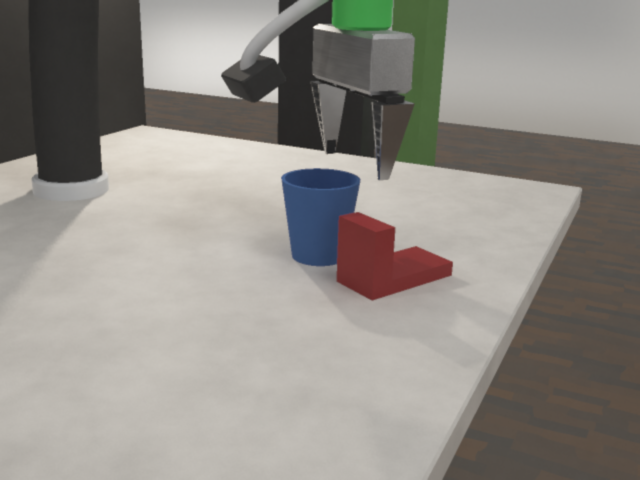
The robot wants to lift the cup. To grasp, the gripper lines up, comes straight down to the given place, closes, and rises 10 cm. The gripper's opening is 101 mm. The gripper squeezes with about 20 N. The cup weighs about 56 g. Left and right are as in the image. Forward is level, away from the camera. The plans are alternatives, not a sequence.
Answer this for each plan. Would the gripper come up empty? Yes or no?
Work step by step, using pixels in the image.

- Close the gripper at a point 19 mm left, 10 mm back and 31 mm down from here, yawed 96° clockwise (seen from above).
Open fingertips: [285, 202] and [381, 194]
Their height above the table: 58 mm
Way in: a finger hits the cup at [283, 179].
Answer: Yes

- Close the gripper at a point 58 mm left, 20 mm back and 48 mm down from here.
Open fingertips: [273, 202] and [317, 233]
Their height above the table: 41 mm
Way in: clear.
The fingers overlap it by 39 mm from their tips.
Width at the pads: 67 mm
Once gripped, the pads press on it about 20° from head-on.
Weight: about 56 g
Center of mass: [319, 220], 24 mm horizontally from the middle of where it's gripped
The pads can hold that.
Answer: No

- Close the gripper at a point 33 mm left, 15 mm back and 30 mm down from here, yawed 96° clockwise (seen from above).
Open fingertips: [270, 203] and [368, 195]
Their height above the table: 58 mm
Way in: clear.
The fingers overlap it by 21 mm from their tips.
Width at the pads: 72 mm
Once gripped, the pads press on it head-on.
Weight: about 56 g
Center of mass: [319, 220], 1 mm horizontally from the middle of where it's gripped
The pads can hold that.
Answer: No
